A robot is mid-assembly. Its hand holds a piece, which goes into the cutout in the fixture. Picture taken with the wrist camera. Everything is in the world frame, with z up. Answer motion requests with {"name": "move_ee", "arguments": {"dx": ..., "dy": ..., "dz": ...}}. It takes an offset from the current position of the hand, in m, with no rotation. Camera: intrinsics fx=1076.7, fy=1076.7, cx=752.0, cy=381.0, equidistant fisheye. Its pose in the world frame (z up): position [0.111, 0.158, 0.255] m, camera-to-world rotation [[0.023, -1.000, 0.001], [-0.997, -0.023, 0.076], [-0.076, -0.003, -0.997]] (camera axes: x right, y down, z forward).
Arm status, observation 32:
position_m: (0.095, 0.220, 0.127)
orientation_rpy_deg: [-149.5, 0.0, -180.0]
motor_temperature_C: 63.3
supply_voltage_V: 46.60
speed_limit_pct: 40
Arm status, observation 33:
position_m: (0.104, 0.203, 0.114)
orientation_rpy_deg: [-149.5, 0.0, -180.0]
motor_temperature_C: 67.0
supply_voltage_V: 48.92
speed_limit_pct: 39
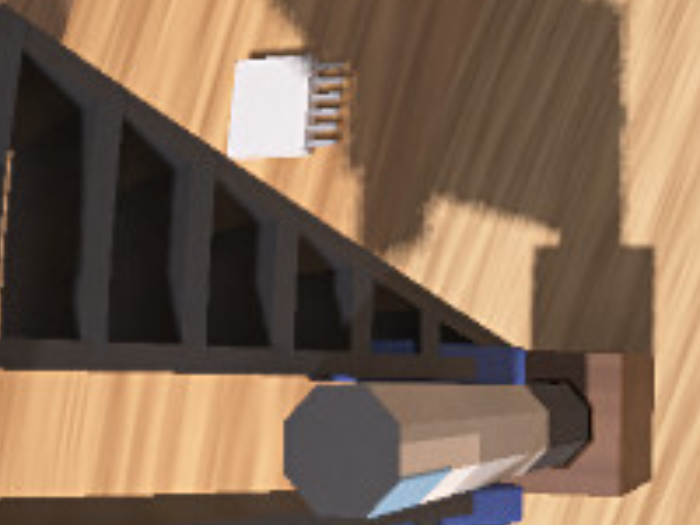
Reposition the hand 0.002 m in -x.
{"name": "move_ee", "arguments": {"dx": -0.002, "dy": 0.000, "dz": 0.000}}
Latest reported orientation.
[-149.5, 0.0, -180.0]
